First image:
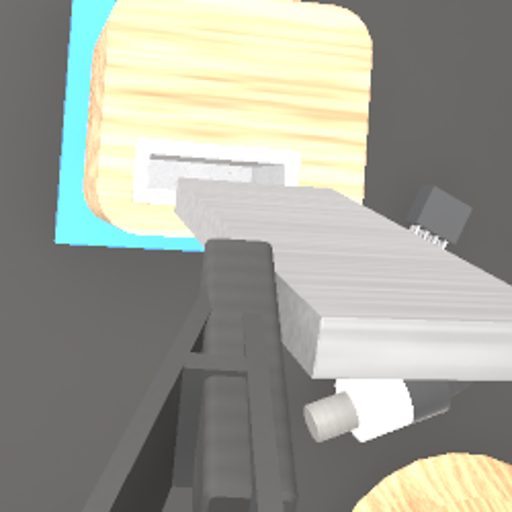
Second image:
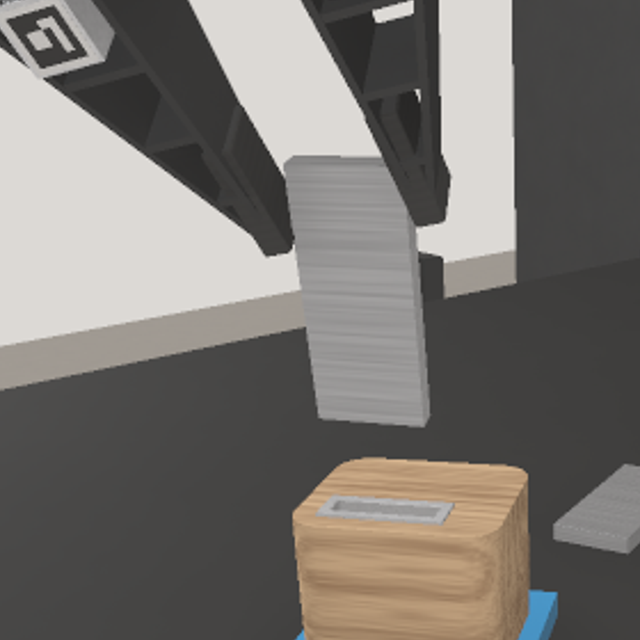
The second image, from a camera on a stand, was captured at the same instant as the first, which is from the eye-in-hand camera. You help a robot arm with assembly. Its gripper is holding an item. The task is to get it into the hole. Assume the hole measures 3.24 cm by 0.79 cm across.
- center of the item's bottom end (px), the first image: (254, 199)
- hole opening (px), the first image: (218, 176)
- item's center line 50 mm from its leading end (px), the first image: (362, 282)
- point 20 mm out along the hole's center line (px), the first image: (240, 175)
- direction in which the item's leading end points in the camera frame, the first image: [-0.22, -0.19, 0.96]
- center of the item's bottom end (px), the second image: (374, 417)
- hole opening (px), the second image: (385, 508)
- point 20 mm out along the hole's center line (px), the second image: (381, 444)
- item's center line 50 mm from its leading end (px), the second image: (356, 249)
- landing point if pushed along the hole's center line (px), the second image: (381, 514)
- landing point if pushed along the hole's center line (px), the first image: (218, 197)

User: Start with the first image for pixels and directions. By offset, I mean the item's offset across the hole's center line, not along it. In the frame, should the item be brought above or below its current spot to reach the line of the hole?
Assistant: Above

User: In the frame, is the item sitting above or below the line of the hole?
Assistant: Below

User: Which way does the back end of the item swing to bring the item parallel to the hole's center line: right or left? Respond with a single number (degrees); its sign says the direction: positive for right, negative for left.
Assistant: -1.2

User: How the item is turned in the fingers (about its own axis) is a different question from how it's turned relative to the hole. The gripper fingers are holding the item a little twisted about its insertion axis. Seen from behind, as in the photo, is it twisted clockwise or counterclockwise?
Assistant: Clockwise

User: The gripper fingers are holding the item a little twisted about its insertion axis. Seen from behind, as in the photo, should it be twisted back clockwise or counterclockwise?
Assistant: Counterclockwise

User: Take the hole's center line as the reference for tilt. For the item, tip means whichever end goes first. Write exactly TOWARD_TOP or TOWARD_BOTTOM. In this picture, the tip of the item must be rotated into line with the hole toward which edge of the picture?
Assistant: TOWARD_BOTTOM

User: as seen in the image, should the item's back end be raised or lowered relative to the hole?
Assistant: it should be raised.

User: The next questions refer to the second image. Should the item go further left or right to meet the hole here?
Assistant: right

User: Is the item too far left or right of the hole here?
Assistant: left

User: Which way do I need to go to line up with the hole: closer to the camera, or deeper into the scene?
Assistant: Deeper into the scene.

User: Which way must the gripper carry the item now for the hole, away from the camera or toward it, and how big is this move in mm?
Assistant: Away from the camera, 4.6 mm.
